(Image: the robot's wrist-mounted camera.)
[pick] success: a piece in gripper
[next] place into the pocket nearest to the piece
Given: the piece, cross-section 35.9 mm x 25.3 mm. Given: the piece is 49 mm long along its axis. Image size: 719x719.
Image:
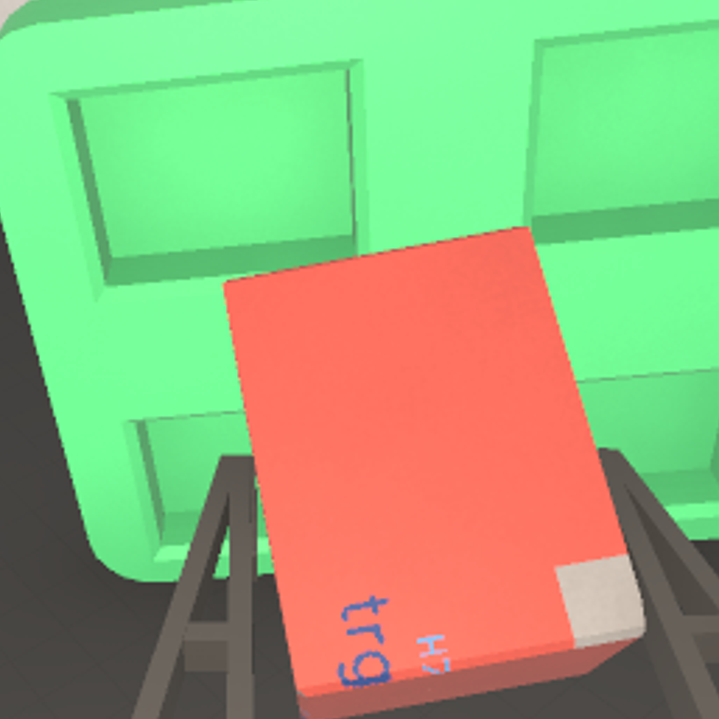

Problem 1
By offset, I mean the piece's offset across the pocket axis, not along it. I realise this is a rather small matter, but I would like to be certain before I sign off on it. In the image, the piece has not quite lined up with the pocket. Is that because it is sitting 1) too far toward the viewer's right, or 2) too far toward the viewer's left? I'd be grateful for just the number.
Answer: 1
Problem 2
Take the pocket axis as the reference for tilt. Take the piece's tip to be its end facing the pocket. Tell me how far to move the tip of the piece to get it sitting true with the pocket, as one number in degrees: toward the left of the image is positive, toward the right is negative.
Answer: -7°
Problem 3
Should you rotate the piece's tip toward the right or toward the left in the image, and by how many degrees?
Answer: Toward the right, 7°
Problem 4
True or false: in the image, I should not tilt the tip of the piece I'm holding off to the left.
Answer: True
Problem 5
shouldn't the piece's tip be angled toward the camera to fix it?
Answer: no
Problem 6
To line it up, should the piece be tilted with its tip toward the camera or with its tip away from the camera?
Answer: Tilt it 31° with its tip away from the camera.
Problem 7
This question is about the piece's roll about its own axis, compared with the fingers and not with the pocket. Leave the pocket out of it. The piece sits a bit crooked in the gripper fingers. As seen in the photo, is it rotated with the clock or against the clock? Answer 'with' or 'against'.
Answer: against
